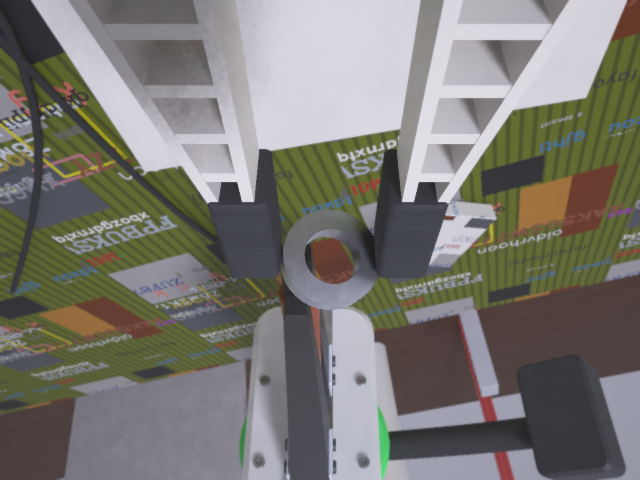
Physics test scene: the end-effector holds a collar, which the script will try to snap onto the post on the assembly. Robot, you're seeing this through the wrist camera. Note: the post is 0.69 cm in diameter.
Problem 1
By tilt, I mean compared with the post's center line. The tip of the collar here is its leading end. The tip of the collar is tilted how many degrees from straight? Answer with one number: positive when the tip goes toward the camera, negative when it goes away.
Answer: -15°

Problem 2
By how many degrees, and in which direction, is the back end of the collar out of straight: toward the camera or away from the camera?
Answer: 15°, toward the camera

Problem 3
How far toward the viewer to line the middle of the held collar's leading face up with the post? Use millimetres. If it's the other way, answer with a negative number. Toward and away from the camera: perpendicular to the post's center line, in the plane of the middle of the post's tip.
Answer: -5.7

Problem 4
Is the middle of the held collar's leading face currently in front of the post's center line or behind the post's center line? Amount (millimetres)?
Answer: In front, 5.7 mm

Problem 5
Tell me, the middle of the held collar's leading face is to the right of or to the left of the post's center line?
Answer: Right

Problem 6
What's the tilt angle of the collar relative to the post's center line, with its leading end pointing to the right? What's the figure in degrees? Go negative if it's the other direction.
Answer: -12
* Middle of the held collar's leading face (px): (327, 262)
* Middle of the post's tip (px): (294, 253)
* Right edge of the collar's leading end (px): (373, 262)
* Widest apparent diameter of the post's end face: 34 px
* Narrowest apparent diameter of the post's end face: 28 px
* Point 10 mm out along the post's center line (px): (291, 225)
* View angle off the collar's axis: 21 deg
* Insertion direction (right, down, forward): [0.00, 0.54, 0.84]
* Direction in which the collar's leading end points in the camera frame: [-0.23, 0.31, 0.92]
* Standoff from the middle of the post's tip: 5.1 mm
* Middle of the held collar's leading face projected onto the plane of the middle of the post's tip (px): (327, 275)
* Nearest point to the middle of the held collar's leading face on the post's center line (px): (293, 239)
